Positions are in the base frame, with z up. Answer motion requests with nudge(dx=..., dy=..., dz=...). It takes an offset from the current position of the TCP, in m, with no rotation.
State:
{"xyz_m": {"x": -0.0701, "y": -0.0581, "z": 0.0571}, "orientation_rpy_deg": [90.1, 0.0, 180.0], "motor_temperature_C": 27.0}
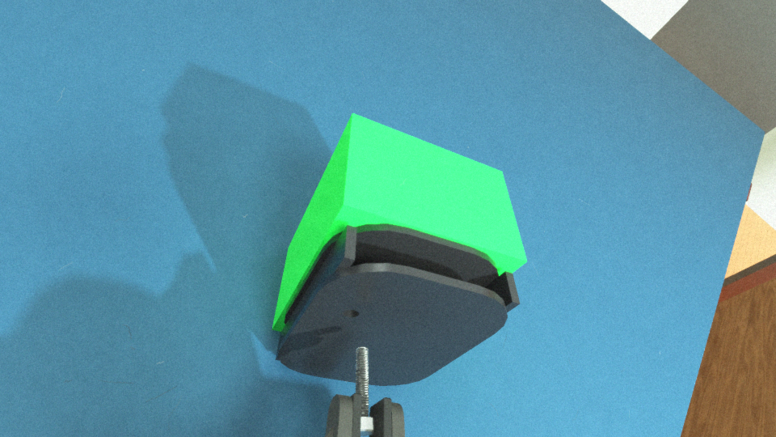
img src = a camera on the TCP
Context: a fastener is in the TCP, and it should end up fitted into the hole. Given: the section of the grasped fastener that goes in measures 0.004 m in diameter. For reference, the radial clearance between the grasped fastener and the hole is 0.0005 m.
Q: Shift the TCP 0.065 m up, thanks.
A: nudge(dx=0.0000, dy=0.0000, dz=0.0650)
